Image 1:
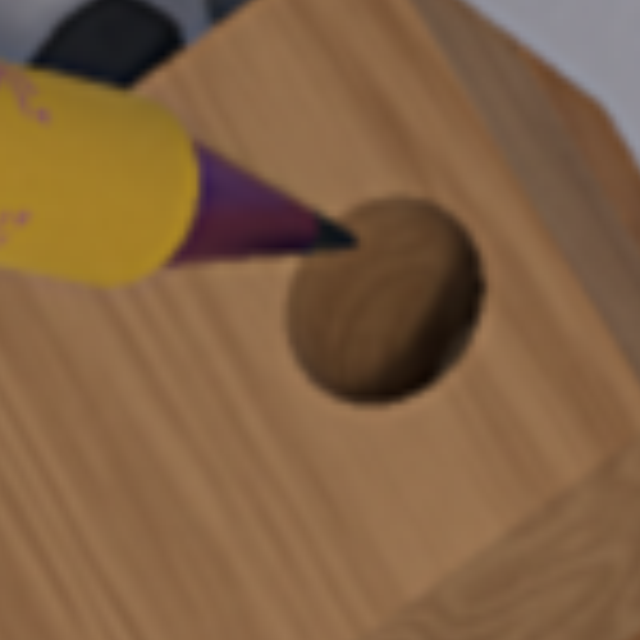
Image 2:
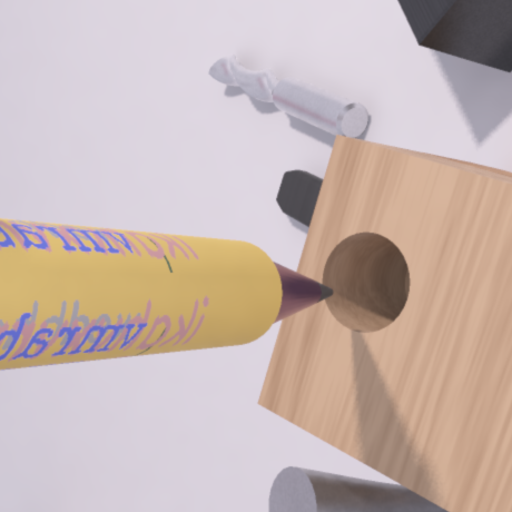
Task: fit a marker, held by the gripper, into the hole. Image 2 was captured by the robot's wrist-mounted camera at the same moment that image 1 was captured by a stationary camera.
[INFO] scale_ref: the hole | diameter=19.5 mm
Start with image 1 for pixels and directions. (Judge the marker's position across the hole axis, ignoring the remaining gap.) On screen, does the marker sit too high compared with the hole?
Yes

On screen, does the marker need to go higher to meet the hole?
No

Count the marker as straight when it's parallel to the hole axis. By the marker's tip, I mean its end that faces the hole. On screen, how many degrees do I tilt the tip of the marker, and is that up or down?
9°, down

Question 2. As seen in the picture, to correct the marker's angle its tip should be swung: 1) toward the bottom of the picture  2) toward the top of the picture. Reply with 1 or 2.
1

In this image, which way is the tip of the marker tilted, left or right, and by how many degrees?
Right, 7 degrees
